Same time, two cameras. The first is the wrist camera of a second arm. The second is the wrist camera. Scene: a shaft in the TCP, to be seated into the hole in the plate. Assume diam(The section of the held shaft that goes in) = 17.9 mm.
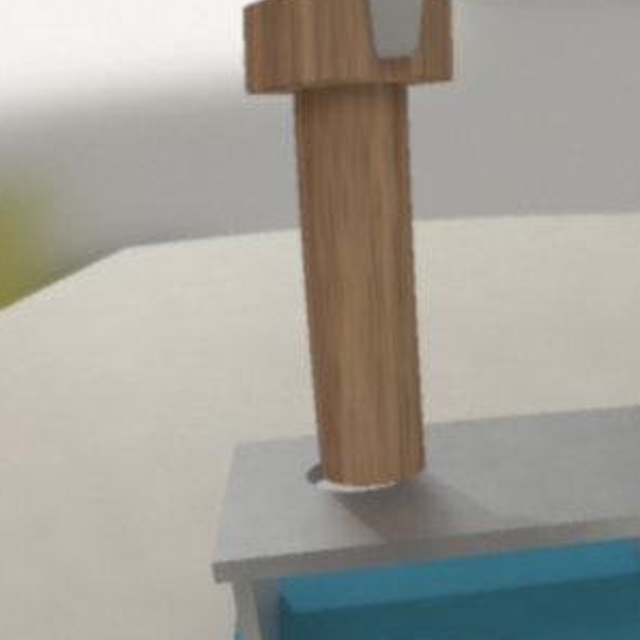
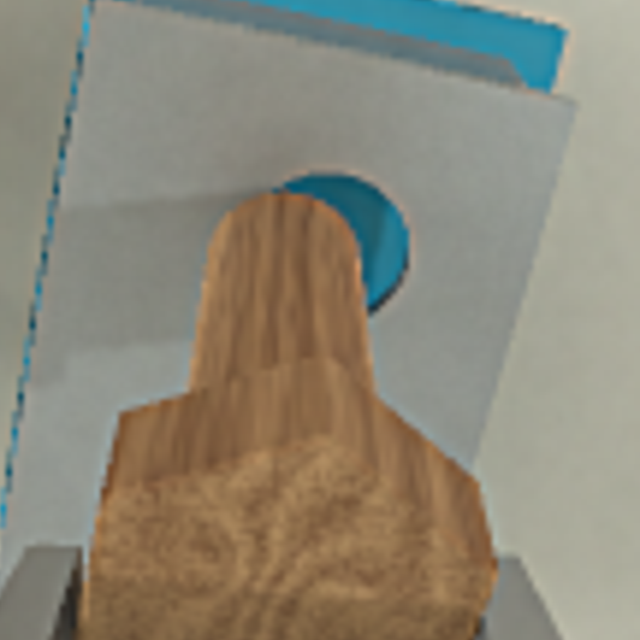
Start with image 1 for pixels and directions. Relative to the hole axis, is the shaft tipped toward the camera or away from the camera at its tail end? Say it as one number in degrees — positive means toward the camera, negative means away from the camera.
0

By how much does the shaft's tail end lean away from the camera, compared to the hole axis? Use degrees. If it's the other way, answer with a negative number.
0

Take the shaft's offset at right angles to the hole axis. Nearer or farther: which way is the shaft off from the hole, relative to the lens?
Nearer
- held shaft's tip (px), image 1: (373, 467)
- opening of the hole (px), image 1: (361, 470)
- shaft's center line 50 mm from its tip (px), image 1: (353, 168)
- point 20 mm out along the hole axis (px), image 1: (351, 358)
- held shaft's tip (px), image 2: (283, 264)
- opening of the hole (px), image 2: (327, 251)
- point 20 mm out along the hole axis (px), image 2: (331, 313)
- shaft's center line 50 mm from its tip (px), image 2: (280, 458)
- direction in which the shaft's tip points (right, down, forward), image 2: [0.01, -0.36, 0.93]
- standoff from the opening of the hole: 1.9 mm
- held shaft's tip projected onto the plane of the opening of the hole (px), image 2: (283, 258)
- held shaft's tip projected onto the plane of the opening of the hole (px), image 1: (374, 478)
